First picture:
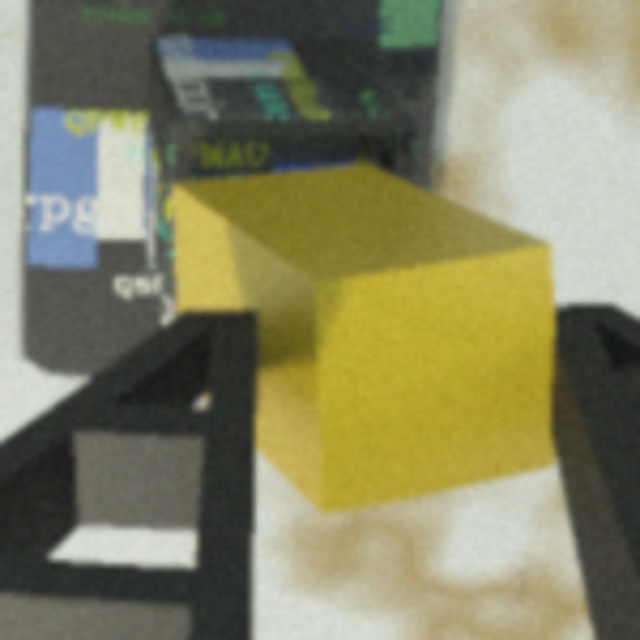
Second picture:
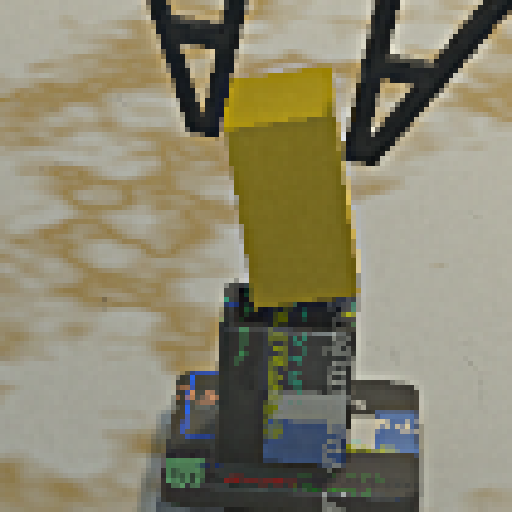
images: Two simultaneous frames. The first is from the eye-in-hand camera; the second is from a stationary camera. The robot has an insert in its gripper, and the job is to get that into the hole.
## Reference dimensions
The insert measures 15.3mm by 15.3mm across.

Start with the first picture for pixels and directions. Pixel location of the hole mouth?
(291, 226)

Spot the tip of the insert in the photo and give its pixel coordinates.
(274, 267)

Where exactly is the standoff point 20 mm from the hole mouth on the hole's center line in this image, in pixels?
(341, 339)

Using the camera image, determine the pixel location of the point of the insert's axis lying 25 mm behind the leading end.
(410, 361)

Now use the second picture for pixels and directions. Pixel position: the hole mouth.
(289, 306)

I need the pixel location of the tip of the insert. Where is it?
(305, 275)

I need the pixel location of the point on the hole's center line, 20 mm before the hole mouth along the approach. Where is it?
(297, 176)

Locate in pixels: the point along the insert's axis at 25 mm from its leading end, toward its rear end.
(283, 124)

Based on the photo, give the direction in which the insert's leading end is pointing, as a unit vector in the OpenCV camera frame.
[0.21, 0.82, 0.53]

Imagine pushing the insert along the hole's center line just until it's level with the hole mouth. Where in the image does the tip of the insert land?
(303, 303)

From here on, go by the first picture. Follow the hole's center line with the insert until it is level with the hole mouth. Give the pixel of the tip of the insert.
(265, 245)

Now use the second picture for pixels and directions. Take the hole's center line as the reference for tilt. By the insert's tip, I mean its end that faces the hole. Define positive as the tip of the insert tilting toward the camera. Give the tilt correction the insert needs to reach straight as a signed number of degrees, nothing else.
10

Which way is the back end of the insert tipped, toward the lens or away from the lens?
Toward the lens

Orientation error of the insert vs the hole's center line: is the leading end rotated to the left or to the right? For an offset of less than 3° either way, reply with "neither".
Right

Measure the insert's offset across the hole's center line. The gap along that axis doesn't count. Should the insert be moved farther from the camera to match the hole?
No

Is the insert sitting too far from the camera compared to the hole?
Yes

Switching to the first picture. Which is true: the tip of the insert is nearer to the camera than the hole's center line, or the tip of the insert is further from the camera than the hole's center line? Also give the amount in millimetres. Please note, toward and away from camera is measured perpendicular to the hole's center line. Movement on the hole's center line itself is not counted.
Further, 1 mm
